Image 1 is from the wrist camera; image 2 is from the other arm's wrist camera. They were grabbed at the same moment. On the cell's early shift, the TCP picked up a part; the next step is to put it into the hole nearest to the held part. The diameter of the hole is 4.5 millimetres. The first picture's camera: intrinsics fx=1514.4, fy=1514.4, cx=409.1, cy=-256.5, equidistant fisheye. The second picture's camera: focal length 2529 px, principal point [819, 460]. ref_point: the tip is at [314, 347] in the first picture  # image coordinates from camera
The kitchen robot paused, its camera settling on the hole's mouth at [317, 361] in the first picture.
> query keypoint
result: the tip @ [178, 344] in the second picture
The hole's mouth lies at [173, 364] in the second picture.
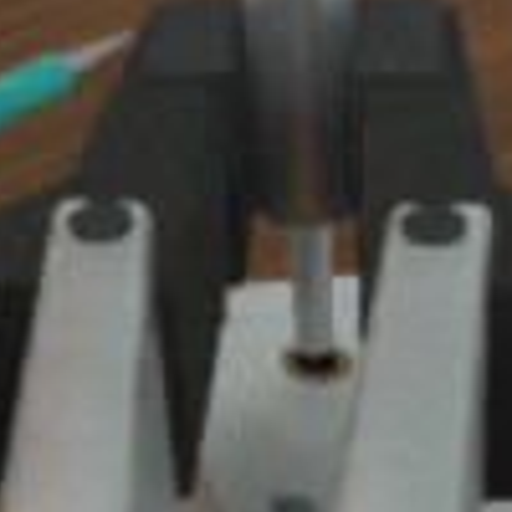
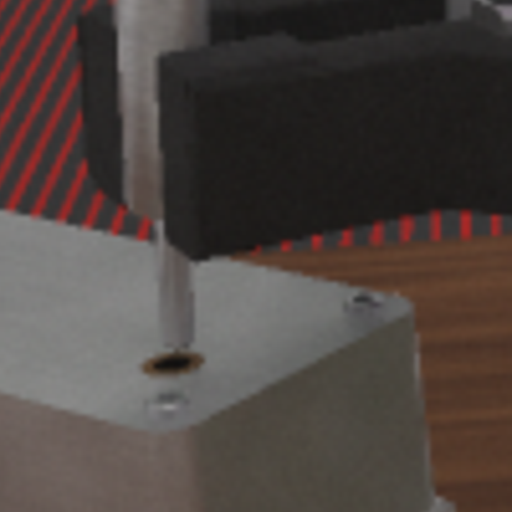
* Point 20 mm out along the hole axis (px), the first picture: [332, 195]
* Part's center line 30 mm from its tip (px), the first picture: [302, 90]
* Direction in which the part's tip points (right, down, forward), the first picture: [0.01, 0.96, 0.26]
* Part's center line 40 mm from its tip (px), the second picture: [162, 21]
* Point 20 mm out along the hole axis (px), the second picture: [147, 205]
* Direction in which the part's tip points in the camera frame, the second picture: [-0.08, 0.88, 0.47]
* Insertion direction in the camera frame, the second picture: [0.04, 0.90, 0.43]
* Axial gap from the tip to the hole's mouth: 0.002 m
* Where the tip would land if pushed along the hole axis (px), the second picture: [181, 363]
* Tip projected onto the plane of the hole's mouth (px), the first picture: [312, 366]
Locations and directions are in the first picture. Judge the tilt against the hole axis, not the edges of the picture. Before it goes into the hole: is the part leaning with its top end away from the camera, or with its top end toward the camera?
toward
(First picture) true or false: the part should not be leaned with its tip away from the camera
true
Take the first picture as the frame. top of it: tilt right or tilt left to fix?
right
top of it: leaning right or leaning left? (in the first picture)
left
